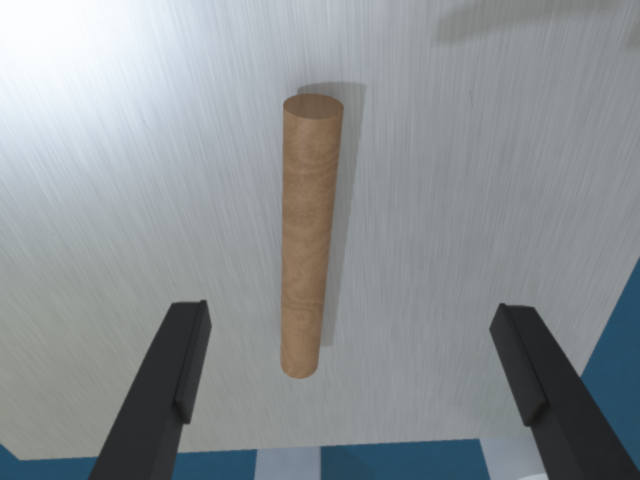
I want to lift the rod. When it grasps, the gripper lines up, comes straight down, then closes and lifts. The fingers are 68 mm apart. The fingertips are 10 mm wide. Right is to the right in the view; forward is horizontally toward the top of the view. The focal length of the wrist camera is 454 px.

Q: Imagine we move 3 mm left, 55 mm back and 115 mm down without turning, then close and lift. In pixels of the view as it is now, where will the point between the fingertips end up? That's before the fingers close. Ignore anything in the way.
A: (327, 211)

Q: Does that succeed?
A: Yes.
